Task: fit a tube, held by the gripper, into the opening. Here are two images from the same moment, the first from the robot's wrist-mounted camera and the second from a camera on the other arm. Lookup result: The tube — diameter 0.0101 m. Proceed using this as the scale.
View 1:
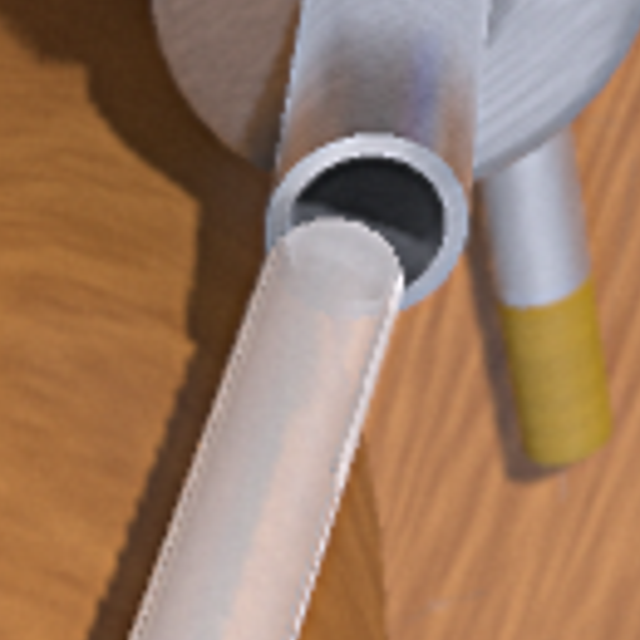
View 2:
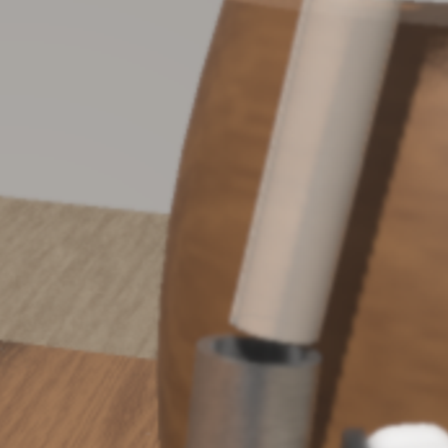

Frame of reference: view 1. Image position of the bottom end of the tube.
[331, 285]
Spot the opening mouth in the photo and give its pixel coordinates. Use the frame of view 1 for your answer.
[365, 229]
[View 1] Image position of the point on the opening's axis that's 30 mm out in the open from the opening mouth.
[328, 498]
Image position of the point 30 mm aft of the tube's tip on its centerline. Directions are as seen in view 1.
[243, 548]
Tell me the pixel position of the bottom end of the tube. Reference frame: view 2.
[274, 329]
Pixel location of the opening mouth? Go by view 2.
[258, 350]
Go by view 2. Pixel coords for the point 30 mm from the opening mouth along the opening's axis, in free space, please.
[291, 82]
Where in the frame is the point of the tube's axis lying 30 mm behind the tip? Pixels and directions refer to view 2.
[336, 67]
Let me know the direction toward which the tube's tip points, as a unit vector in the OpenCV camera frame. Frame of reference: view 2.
[-0.17, 0.94, 0.31]
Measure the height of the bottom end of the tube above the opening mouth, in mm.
1.8 mm
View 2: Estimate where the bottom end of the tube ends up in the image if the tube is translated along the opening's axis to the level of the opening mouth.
[272, 344]
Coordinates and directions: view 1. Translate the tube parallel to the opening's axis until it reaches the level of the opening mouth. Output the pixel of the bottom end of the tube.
[333, 270]
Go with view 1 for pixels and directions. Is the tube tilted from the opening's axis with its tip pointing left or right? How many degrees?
right, 6°
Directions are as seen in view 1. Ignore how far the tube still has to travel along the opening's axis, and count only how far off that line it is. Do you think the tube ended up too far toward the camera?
No
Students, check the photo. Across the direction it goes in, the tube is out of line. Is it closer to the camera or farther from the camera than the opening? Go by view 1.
Farther
